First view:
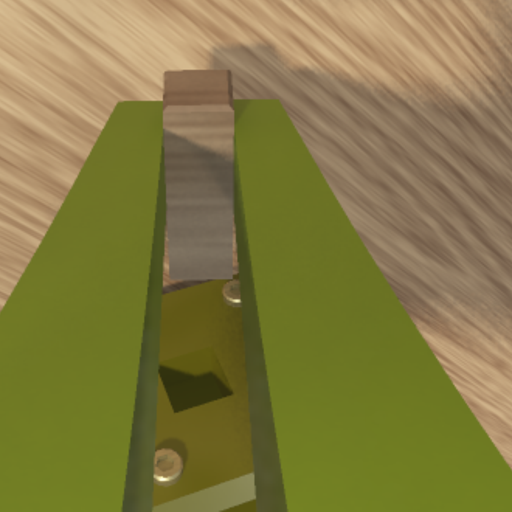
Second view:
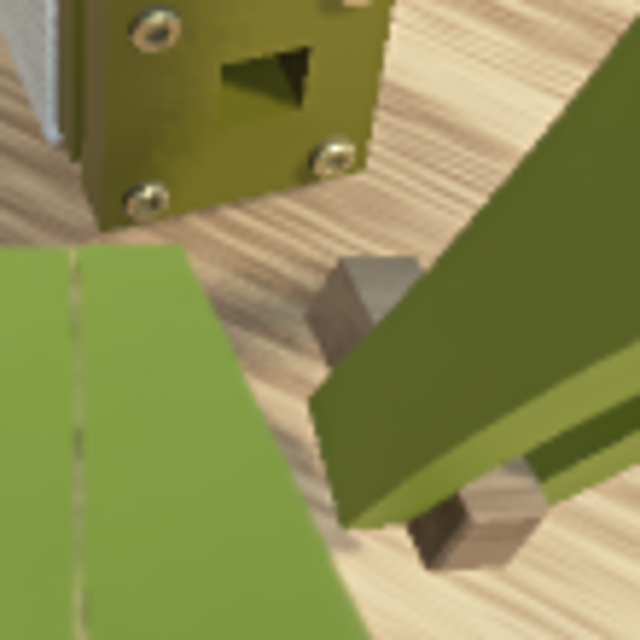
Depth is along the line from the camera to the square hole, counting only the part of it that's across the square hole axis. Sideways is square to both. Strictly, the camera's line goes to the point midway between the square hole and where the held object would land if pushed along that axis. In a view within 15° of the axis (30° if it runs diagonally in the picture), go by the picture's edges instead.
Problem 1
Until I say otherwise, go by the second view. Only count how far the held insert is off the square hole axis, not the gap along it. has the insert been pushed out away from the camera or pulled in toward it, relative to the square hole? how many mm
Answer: pulled in toward the camera, 2 mm
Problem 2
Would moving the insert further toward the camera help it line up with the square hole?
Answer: No
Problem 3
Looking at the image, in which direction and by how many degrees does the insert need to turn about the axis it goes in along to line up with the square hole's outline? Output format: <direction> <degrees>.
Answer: counterclockwise 19.4
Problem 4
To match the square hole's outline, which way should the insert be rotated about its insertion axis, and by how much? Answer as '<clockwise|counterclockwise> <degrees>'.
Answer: counterclockwise 19.4
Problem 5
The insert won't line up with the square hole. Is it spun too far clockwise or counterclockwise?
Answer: It's spun 19.4° too far clockwise.
